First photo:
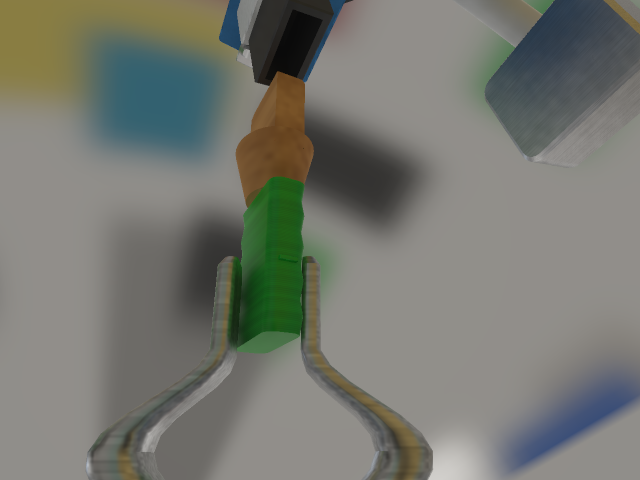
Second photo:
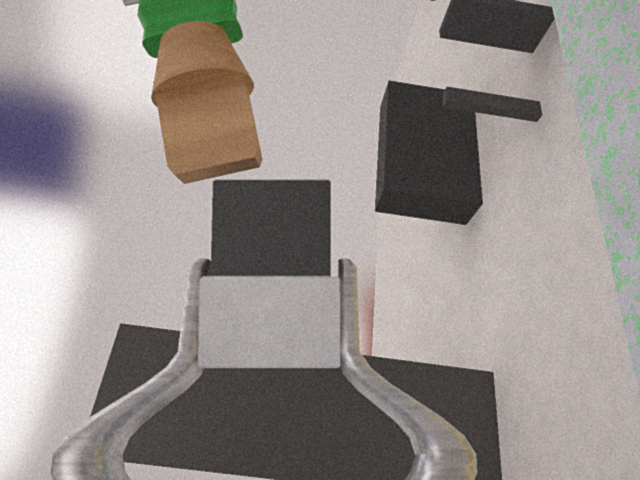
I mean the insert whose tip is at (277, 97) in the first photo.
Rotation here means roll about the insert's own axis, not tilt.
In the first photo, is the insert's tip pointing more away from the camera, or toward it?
Away
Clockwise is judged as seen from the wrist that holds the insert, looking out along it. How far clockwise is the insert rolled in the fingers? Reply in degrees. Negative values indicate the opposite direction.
26
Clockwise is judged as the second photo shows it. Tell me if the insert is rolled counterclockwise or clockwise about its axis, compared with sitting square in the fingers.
Counterclockwise
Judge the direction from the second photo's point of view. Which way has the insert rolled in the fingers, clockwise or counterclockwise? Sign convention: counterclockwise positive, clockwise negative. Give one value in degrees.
26
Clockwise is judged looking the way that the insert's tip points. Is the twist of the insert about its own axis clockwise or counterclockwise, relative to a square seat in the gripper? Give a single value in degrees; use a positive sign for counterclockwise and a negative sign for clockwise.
-26
